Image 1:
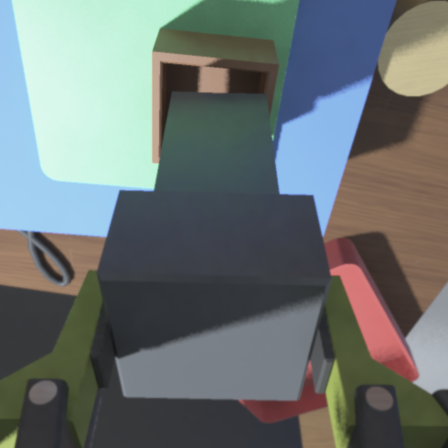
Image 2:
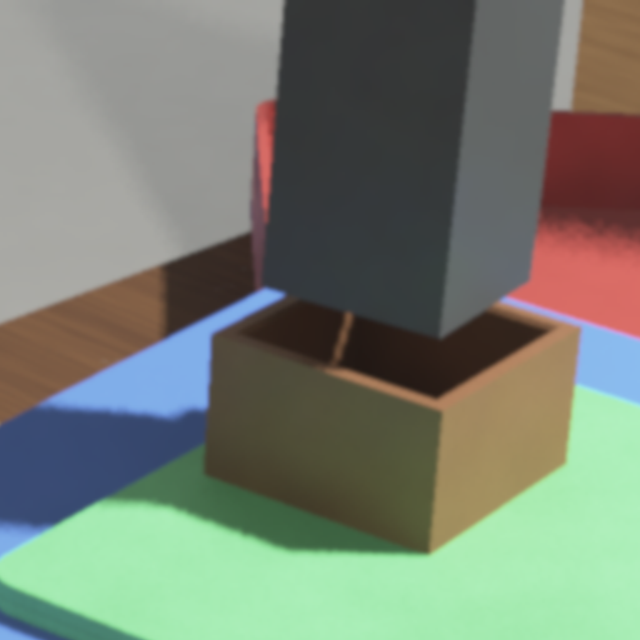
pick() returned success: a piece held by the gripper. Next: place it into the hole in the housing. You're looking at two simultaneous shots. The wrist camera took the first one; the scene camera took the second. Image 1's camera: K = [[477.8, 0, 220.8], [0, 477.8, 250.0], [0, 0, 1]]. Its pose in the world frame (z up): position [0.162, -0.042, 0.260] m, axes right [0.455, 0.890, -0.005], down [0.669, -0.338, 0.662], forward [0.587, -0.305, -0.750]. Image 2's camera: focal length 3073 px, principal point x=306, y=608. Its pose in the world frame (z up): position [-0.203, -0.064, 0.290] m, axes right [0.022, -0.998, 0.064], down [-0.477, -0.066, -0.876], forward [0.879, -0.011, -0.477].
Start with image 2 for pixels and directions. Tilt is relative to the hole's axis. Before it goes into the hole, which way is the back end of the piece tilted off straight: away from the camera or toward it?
The back end is tilted 1.6° away from the camera.
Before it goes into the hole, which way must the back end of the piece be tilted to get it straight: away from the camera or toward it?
The back end must be tilted 1.6° toward the camera.
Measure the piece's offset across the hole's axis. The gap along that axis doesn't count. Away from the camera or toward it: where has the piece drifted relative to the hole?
Away from it
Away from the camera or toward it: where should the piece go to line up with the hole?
Toward it
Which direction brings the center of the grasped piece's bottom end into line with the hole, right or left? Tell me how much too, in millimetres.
right, 0.9 mm
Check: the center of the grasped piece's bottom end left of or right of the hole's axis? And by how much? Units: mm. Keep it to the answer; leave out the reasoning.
left, 0.9 mm
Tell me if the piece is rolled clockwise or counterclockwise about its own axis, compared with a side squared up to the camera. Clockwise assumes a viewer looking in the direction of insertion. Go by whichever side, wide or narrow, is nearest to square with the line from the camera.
clockwise
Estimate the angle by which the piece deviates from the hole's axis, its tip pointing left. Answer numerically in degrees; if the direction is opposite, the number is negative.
1.0
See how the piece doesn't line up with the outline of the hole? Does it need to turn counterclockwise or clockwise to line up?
clockwise
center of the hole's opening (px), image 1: x=210, y=117
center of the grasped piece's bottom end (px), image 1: x=218, y=134
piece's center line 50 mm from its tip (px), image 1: x=215, y=229
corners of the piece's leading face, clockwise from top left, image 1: x=172, y=91, x=266, y=94, x=259, y=173, x=176, y=170
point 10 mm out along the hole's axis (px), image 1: x=210, y=131
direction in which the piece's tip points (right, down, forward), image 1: [0.01, -0.69, 0.73]
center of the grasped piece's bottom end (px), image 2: x=397, y=284
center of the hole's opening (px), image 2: x=399, y=329
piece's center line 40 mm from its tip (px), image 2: x=423, y=28
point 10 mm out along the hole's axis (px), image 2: x=404, y=268
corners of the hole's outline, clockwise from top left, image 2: x=241, y=332, x=365, y=268, x=553, y=326, x=435, y=397
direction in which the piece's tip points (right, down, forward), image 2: [-0.08, 0.89, 0.45]
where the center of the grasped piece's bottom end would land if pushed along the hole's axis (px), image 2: x=394, y=317
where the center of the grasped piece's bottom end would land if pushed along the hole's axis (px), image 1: x=218, y=127
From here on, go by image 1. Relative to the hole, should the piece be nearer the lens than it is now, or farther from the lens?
Nearer
